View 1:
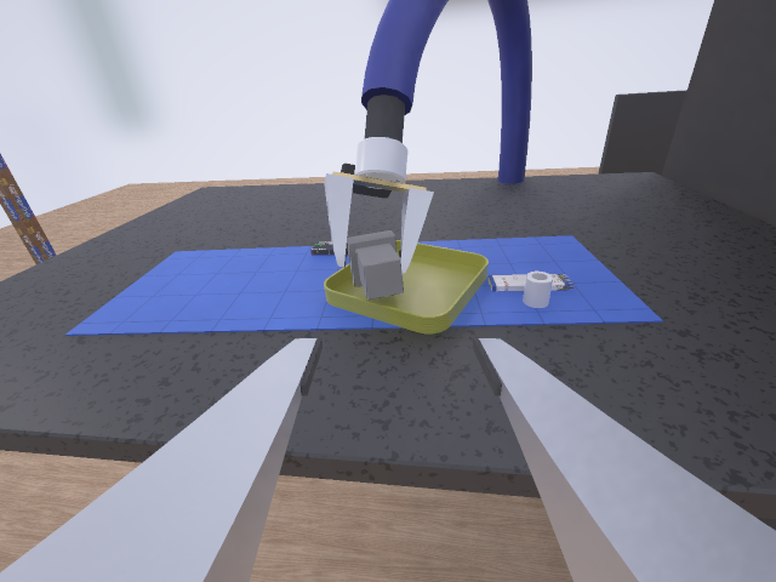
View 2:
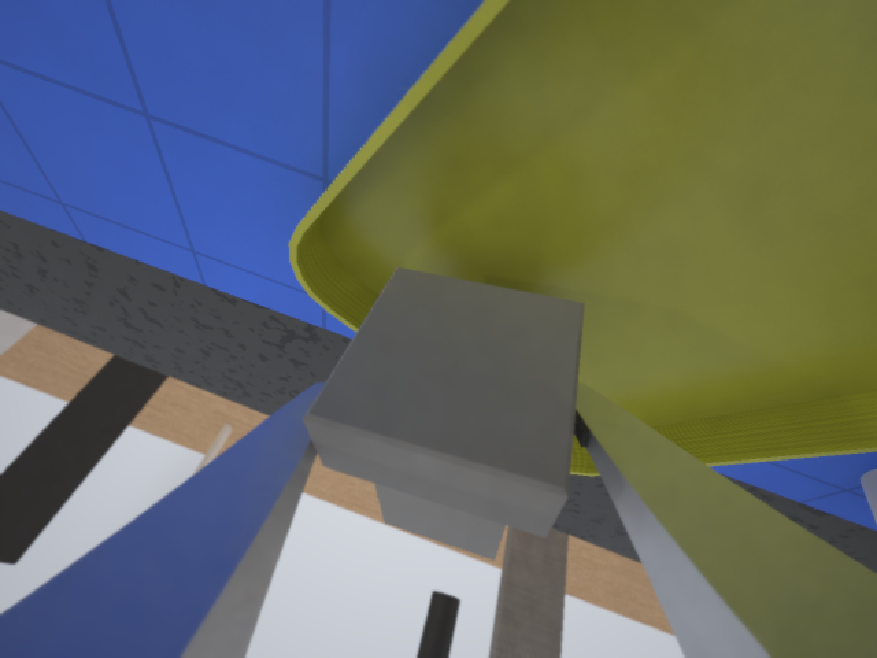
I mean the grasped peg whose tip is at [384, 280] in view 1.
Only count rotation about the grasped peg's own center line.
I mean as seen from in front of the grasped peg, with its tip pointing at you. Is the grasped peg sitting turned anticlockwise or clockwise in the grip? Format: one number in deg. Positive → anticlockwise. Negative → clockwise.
18
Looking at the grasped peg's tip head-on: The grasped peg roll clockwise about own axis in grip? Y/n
no
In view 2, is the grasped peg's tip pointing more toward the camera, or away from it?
away
